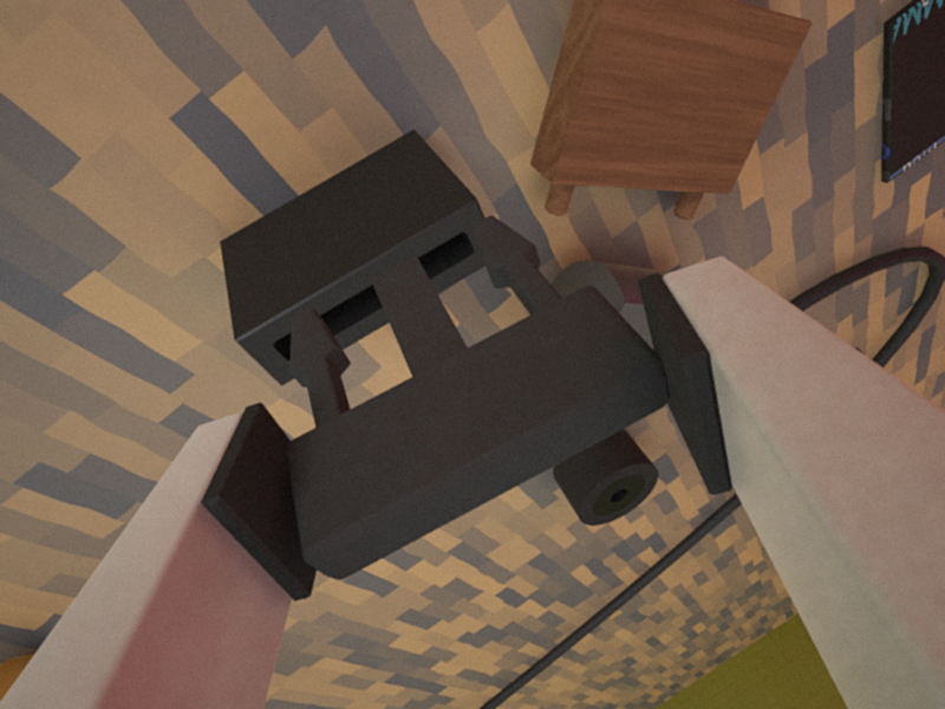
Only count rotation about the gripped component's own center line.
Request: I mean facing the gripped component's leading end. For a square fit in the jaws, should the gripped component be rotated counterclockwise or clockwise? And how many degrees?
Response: 2° clockwise
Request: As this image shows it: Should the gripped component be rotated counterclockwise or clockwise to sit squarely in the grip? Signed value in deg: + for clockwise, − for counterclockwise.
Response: -2
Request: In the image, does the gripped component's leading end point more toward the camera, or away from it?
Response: Away
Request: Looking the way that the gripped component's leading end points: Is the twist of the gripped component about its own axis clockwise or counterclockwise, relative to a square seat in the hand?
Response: Clockwise
